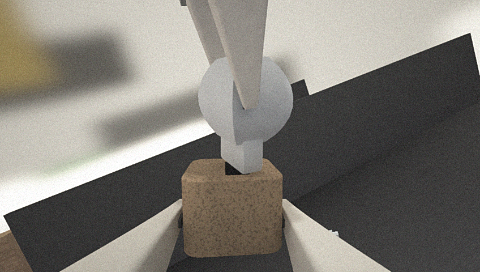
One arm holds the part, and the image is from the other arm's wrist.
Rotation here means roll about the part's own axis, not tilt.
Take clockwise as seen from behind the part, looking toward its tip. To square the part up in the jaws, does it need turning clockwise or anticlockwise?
clockwise

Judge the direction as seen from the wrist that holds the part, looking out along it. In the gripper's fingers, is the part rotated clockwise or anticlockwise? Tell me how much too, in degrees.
anticlockwise, 17.2°

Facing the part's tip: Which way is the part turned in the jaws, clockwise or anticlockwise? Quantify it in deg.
clockwise, 17.2°

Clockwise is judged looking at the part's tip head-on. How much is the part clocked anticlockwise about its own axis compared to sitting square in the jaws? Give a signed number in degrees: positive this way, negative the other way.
-17.2

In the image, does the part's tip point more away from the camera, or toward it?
away
